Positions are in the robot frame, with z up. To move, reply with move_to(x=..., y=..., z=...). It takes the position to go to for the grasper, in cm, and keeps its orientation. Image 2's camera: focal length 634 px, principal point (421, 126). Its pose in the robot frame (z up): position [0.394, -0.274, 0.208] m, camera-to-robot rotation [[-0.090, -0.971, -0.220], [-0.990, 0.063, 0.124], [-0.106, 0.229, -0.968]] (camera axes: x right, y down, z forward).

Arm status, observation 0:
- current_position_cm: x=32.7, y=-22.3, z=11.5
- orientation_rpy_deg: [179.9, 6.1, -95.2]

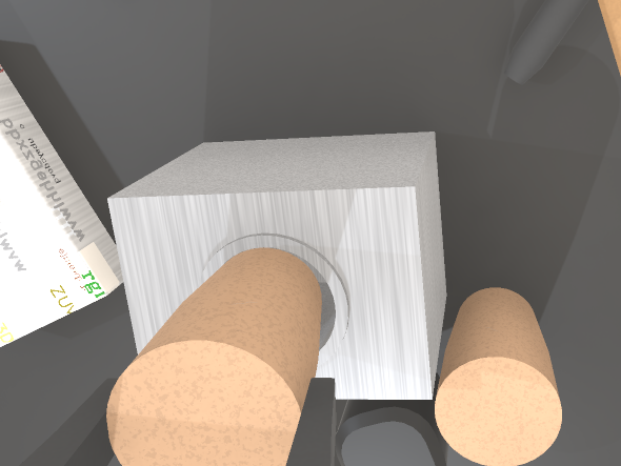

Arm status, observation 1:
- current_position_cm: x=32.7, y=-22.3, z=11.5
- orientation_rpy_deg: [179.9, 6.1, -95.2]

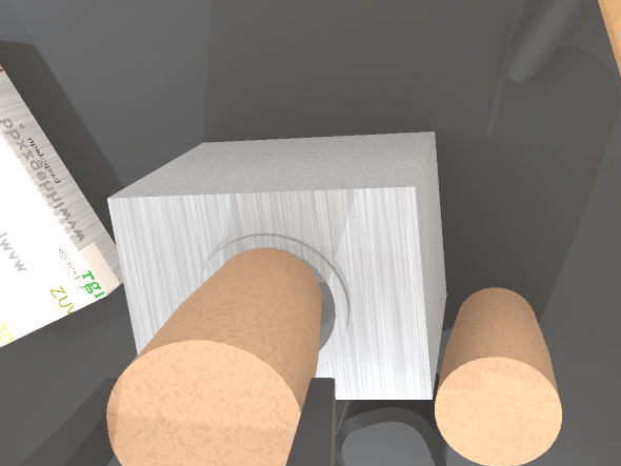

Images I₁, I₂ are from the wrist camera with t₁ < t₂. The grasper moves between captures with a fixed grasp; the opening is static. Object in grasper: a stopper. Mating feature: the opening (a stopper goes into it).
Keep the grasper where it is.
move_to(x=32.7, y=-22.3, z=11.5)
